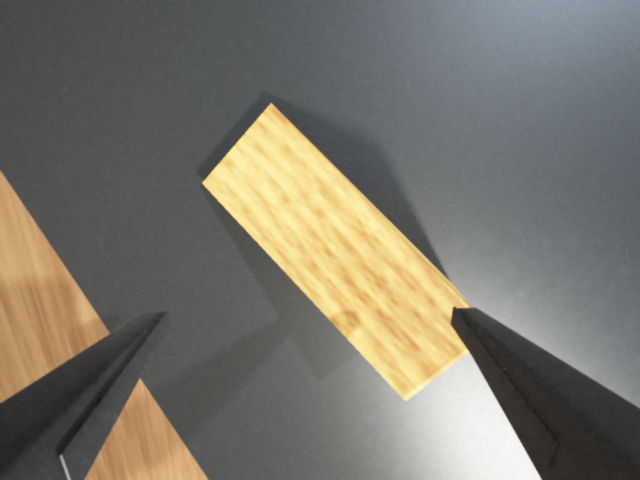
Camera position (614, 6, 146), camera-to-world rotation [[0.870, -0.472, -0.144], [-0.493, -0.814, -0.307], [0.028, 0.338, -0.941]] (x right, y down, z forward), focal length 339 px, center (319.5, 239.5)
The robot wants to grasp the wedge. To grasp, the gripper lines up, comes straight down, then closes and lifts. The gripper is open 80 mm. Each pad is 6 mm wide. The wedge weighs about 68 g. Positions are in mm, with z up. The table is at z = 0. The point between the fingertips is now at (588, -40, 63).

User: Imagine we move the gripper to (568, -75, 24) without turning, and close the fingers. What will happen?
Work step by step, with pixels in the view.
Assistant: Open fingertips: (218, 348) and (403, 345)
Their height above the table: 24 mm
Way in: a finger hits the wedge at (427, 378).
Answer: A finger hits the wedge on the way in.

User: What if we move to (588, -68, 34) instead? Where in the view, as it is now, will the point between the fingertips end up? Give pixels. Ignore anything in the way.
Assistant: (347, 329)

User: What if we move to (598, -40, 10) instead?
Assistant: (330, 239)

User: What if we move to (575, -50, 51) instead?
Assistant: (292, 336)
